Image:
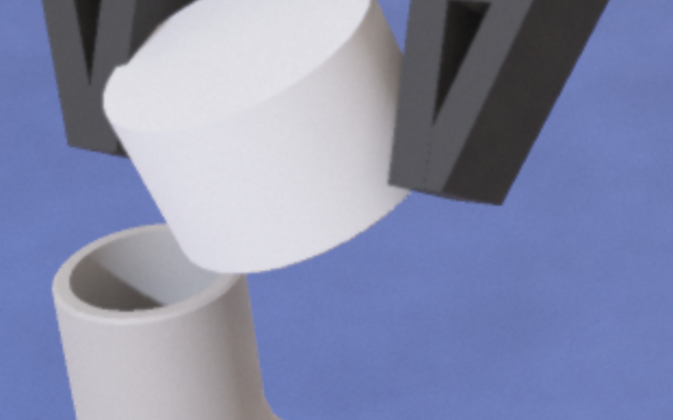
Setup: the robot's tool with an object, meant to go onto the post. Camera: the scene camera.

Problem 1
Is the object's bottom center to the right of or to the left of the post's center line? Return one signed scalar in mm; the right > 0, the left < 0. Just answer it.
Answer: +14.4

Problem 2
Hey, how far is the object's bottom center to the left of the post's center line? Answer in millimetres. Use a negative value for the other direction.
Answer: -14.4

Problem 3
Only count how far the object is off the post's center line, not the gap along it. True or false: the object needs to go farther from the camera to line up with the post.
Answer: True
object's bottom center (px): [309, 184]
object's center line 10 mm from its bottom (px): [259, 87]
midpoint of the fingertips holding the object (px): [285, 176]
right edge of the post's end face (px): [243, 254]
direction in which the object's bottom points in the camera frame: [0.35, 0.81, 0.47]

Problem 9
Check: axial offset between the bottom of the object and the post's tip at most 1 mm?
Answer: no
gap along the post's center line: 10.8 mm
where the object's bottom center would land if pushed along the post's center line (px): [324, 296]
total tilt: 18°
